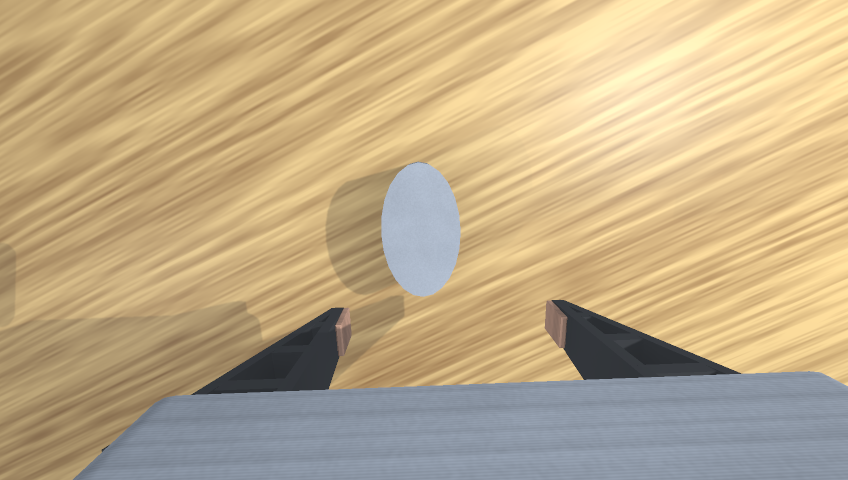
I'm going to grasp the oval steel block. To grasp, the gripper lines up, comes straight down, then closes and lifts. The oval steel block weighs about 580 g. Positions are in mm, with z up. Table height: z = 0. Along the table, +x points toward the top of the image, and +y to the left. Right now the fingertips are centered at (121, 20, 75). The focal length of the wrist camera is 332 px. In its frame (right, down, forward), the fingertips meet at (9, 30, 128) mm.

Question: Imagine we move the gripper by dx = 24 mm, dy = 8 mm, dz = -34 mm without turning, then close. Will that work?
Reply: No

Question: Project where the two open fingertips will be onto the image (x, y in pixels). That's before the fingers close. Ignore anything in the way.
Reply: (346, 239) and (506, 234)

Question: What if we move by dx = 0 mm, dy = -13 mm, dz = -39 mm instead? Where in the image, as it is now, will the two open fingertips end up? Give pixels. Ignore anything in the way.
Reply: (392, 283) and (541, 278)

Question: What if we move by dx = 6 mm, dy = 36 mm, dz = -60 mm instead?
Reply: (306, 260) and (441, 256)
